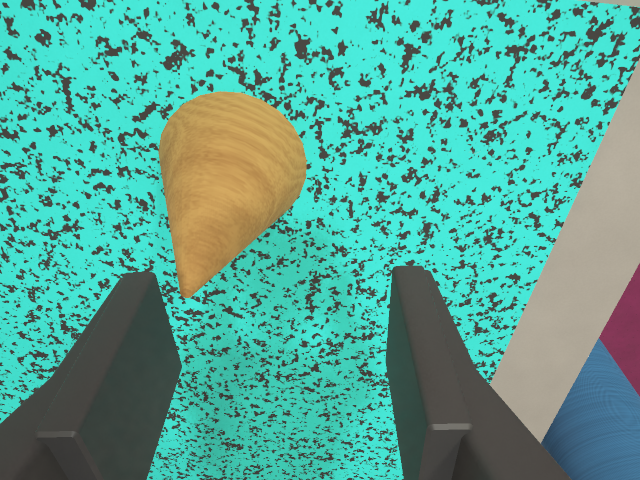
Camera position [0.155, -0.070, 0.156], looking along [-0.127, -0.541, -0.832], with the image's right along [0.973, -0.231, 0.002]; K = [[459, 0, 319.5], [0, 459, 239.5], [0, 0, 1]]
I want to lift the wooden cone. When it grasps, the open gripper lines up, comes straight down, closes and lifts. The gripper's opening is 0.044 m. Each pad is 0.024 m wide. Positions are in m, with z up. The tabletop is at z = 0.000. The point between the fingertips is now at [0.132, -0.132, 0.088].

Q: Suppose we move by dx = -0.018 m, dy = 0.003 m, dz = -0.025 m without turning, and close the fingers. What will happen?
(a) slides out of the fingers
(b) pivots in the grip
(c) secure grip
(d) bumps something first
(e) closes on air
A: c

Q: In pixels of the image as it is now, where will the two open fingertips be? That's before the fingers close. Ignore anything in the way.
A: [125, 254] and [300, 250]

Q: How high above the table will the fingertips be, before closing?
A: 0.062 m

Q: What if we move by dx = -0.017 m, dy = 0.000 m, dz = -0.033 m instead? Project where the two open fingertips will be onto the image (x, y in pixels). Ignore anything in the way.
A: [144, 246] and [309, 242]

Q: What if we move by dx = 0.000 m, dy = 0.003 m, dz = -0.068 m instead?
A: [223, 167] and [360, 163]
